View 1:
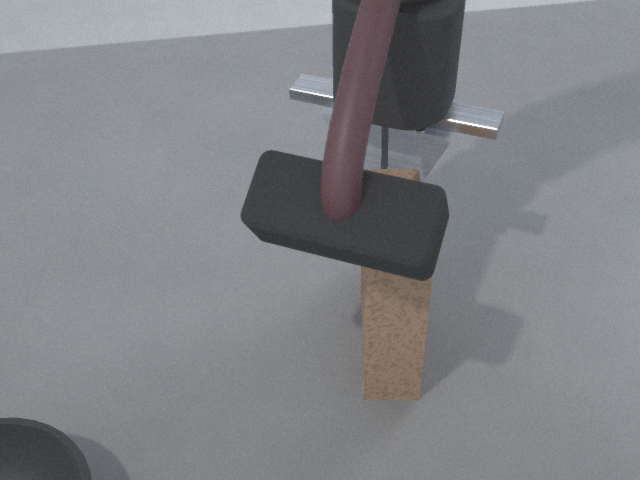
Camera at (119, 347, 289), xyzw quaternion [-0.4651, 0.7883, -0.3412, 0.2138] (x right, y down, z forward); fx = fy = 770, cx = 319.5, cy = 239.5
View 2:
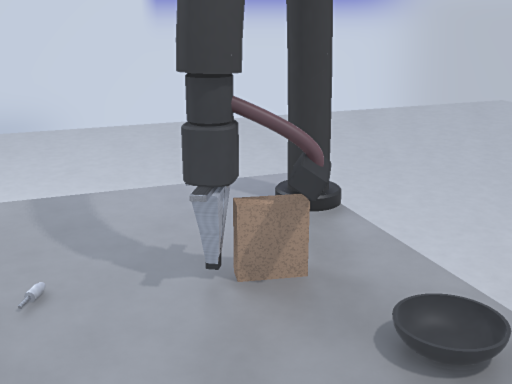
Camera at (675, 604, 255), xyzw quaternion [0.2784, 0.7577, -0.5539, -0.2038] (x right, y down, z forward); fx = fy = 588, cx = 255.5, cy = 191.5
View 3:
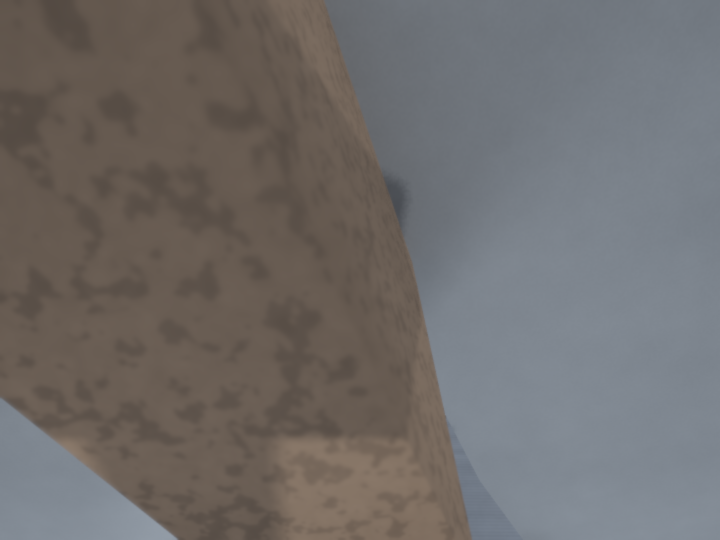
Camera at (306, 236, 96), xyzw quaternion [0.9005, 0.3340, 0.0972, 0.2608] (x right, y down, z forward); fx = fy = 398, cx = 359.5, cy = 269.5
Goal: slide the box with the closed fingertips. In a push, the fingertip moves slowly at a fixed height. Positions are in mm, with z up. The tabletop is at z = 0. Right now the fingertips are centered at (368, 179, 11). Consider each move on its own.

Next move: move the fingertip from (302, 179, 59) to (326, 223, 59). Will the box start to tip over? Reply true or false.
true

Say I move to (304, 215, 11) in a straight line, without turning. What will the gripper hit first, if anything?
The box

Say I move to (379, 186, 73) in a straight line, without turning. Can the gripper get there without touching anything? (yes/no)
yes

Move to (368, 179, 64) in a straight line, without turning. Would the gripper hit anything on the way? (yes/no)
no

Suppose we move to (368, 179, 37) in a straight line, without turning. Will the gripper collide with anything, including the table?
No
